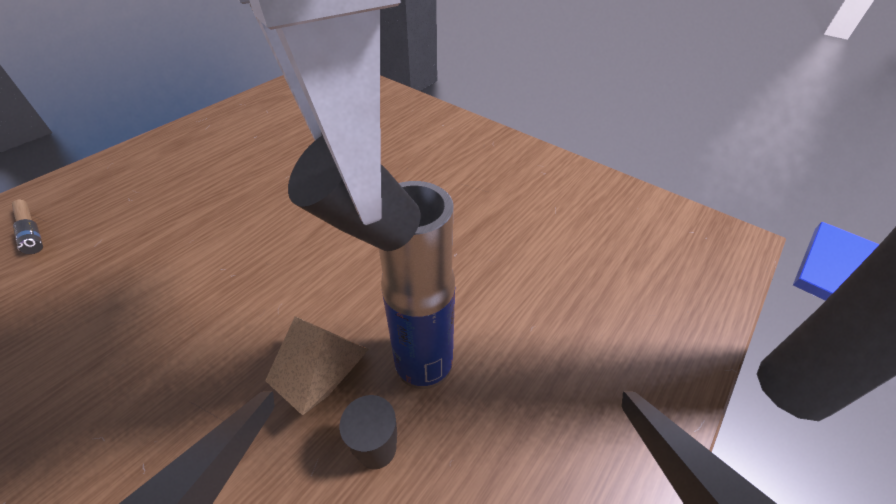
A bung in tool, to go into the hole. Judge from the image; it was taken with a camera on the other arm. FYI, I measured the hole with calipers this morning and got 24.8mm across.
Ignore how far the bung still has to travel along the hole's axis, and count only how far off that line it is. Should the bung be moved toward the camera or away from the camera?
away from the camera
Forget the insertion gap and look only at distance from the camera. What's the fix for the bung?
Move it away from the camera.
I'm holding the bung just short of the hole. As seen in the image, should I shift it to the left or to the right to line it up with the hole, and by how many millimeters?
To the right, 7 mm
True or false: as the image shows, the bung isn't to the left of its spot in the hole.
False
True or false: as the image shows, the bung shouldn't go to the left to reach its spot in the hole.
True
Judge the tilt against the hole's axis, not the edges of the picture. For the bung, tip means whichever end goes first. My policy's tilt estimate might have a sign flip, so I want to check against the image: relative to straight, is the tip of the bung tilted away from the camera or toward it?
The tip is tilted away from the camera.
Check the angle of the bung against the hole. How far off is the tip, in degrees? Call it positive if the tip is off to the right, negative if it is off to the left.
+33°
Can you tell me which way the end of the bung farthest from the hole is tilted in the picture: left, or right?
Left
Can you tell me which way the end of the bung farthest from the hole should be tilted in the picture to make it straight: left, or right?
Right
